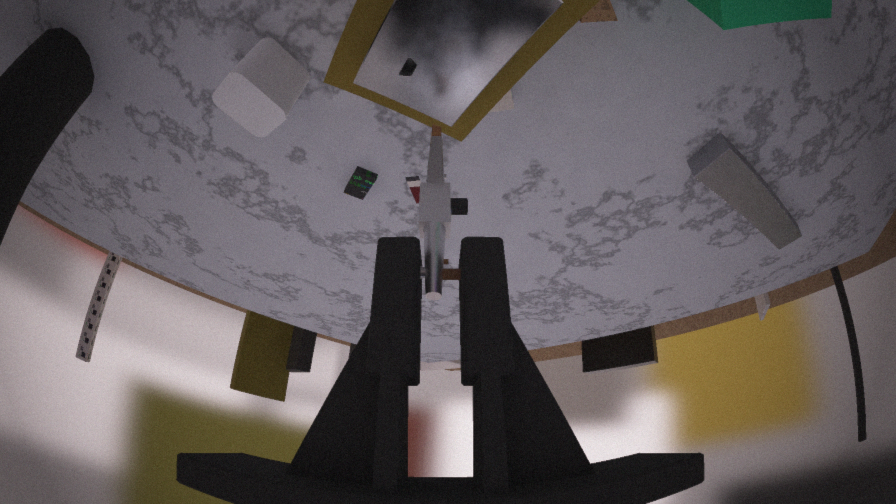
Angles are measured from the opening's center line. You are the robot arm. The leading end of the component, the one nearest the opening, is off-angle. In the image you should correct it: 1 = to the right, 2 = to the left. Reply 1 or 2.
1
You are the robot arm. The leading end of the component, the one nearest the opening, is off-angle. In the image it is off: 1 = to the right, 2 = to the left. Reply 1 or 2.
2
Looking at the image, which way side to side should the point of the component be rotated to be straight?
Right
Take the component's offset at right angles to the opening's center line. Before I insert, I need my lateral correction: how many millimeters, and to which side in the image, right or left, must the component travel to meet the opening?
11.2 mm, left
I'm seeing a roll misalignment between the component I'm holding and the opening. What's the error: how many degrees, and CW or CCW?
29.8° CCW
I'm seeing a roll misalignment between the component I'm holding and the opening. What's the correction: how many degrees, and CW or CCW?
29.8° CW
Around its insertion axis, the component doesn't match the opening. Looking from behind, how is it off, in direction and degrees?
Counter-clockwise by 29.8°
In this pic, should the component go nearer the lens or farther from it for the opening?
Nearer
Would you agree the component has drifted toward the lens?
No
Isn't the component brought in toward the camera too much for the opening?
No
